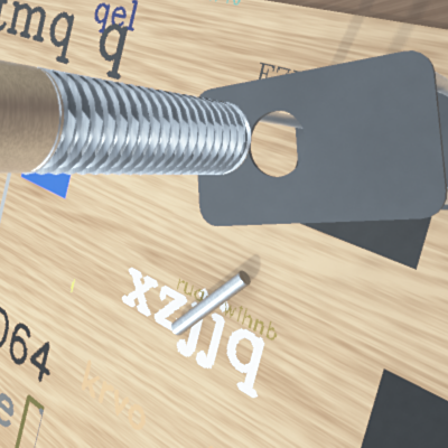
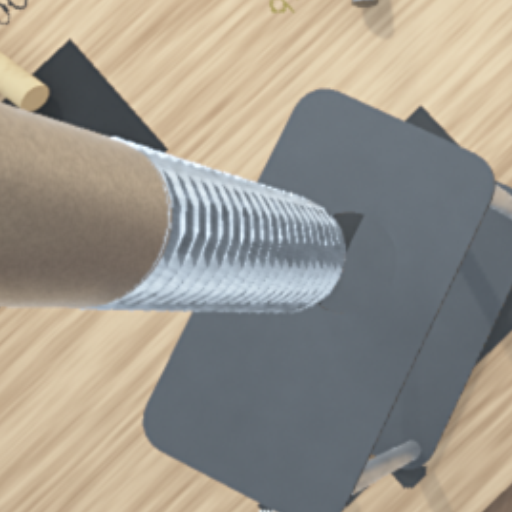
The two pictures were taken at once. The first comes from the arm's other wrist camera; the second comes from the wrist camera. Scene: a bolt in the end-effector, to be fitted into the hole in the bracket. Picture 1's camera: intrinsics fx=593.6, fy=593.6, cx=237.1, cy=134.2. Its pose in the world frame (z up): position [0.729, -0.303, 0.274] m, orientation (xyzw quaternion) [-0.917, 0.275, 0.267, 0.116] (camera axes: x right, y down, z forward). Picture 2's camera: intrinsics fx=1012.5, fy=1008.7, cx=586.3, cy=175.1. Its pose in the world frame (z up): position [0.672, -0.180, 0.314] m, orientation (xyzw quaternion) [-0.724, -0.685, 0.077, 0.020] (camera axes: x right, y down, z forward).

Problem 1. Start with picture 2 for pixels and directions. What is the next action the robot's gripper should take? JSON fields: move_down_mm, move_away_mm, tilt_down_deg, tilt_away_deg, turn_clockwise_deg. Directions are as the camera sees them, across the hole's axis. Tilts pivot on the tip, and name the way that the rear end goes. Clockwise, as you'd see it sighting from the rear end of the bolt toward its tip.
{"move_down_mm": -0.1, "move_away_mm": -0.2, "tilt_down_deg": 0, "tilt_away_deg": 0, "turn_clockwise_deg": 0}
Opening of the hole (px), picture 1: [275, 143]
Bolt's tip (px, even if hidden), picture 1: [222, 138]
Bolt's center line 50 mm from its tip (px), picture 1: [75, 124]
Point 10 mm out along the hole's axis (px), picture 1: [258, 141]
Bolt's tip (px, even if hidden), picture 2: [292, 254]
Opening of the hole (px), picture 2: [346, 262]
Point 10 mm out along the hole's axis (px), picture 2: [330, 260]
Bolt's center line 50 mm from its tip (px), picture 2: [140, 229]
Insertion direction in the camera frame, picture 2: [0.08, 0.13, 0.99]
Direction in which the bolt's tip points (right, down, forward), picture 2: [0.09, 0.14, 0.99]
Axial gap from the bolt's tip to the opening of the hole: 28.9 mm
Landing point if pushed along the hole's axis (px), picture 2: [346, 262]
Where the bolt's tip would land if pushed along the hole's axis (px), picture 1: [276, 144]
